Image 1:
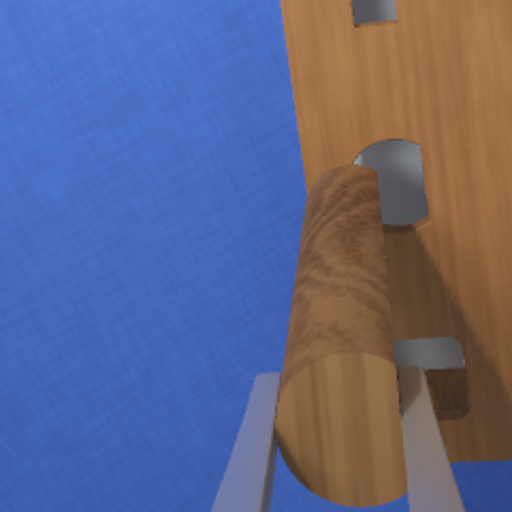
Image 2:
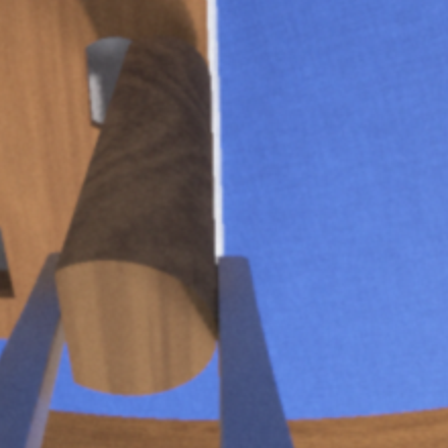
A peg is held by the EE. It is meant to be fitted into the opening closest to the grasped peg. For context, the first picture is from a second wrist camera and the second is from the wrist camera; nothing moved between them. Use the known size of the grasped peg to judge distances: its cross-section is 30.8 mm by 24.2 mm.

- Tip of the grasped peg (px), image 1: (353, 212)
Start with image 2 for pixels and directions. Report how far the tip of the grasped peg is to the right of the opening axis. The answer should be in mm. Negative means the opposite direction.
13
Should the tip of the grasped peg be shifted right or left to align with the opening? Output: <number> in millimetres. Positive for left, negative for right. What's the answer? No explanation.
13
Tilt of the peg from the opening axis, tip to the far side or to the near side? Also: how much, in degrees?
Near side, 3 deg
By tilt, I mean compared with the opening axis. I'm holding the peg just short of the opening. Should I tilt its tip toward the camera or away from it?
Away from the camera.
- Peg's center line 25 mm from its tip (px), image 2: (154, 120)
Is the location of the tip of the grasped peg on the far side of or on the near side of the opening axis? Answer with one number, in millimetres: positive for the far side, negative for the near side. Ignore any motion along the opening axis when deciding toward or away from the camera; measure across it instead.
-7
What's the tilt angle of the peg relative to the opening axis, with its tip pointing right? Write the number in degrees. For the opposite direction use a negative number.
1
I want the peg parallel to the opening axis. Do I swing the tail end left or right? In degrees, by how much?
Right, 1 deg
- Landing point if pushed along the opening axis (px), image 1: (353, 200)
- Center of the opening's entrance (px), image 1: (396, 186)
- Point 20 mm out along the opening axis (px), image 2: (108, 110)
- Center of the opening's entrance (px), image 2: (116, 86)
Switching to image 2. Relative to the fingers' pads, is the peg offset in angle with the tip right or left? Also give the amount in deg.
0 deg
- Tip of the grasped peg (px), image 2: (160, 83)
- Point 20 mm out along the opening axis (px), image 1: (398, 214)
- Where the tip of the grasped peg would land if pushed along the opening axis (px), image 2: (161, 74)
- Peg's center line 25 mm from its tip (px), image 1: (353, 247)
